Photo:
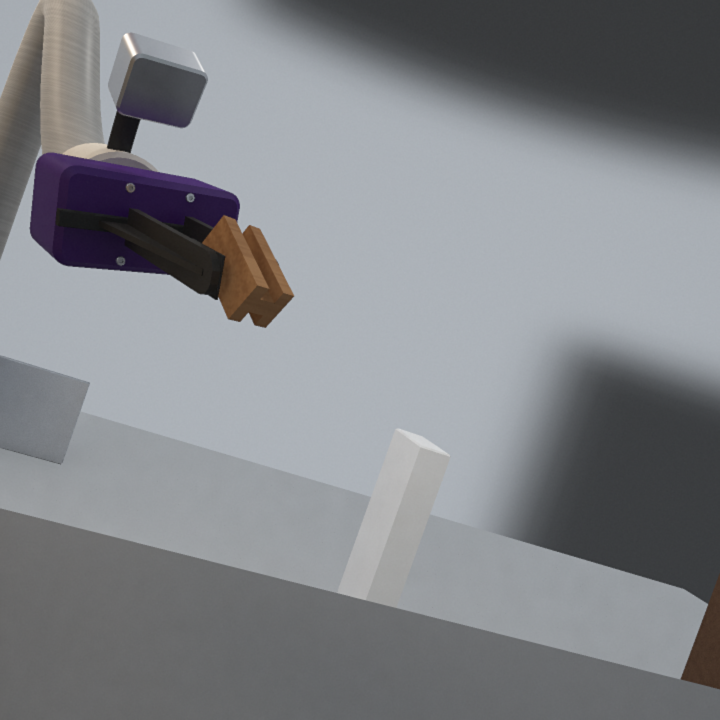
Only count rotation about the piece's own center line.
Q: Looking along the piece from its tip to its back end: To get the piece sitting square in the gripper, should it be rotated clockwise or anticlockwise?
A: Anticlockwise
